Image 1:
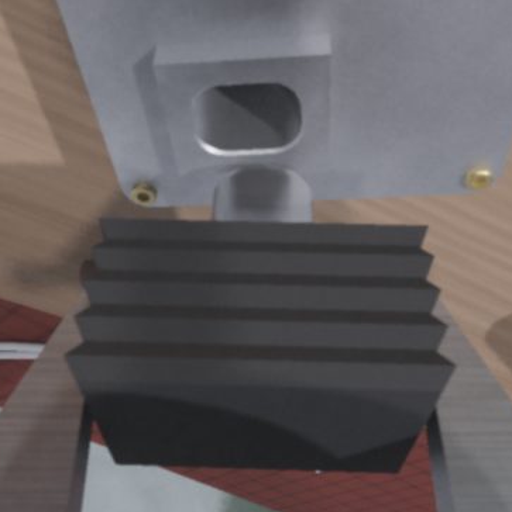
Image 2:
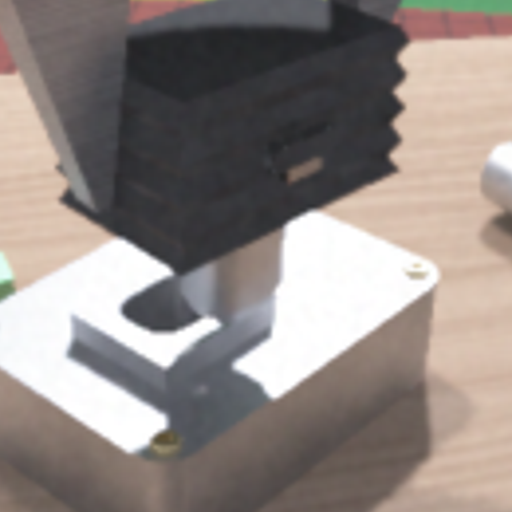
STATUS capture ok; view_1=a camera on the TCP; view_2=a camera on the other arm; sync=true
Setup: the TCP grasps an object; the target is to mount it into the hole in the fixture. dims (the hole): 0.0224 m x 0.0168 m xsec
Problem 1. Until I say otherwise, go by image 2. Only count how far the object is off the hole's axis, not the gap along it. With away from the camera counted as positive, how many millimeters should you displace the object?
8.0 mm
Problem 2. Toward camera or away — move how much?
8.0 mm away from the camera.
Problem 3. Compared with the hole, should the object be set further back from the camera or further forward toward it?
Further back
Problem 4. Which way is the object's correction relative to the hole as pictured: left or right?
Left
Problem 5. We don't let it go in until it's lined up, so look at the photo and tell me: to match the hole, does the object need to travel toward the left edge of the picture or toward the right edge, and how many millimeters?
Toward the left edge, 11.8 mm
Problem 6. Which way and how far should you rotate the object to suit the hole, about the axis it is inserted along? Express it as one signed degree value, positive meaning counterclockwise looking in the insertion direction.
+5°
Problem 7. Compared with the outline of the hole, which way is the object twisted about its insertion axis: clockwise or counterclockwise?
It's twisted clockwise.
